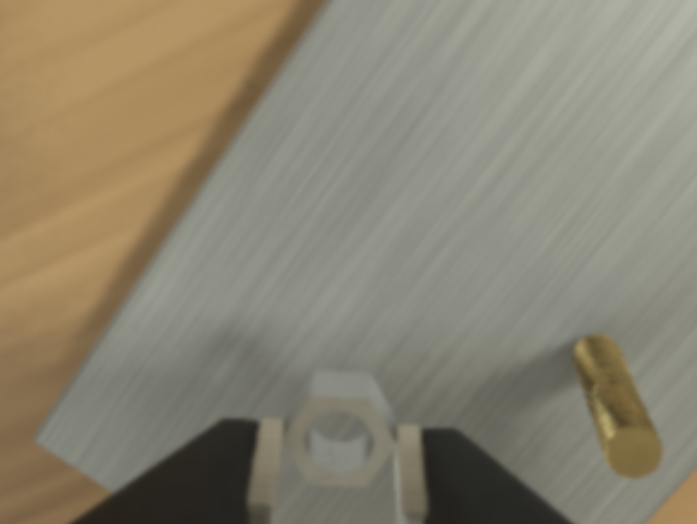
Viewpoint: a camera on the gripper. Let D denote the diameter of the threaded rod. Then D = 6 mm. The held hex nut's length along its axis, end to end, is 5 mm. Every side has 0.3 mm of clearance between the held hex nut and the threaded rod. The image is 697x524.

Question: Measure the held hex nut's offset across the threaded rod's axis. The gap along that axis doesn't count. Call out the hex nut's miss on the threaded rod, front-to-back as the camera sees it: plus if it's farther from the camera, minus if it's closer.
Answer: -8.9 mm

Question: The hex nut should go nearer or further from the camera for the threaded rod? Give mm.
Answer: Further, 8.9 mm.

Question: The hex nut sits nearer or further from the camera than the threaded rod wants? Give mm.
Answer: Nearer, 8.9 mm.

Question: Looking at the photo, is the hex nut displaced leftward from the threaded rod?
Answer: Yes

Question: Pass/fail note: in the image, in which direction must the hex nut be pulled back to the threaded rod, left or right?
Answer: Right

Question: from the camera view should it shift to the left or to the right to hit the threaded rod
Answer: to the right
